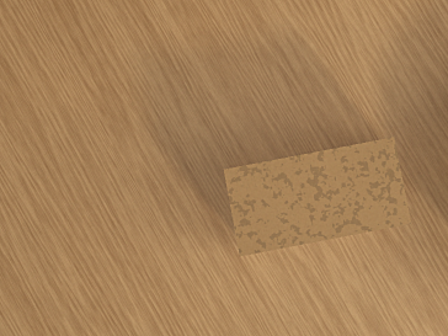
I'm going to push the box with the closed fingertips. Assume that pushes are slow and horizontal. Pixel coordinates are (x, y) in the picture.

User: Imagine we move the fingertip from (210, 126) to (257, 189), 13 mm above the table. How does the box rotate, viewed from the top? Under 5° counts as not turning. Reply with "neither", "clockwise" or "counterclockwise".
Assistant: counterclockwise

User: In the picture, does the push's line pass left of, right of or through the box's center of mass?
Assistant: Left of it

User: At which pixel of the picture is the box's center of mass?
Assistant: (315, 194)
